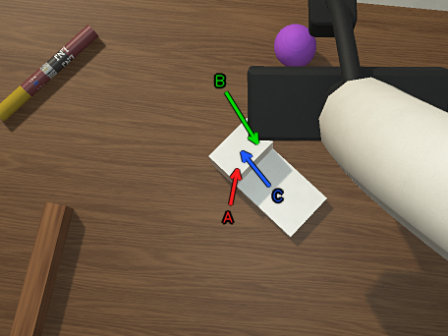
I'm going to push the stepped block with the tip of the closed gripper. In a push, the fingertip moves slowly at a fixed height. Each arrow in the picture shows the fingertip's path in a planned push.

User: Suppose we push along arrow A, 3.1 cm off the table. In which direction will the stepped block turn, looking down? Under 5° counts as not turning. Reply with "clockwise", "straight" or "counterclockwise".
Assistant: clockwise

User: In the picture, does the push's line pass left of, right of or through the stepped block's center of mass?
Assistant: Left of it

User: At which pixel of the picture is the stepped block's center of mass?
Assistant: [256, 168]

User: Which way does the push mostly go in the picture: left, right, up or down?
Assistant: up
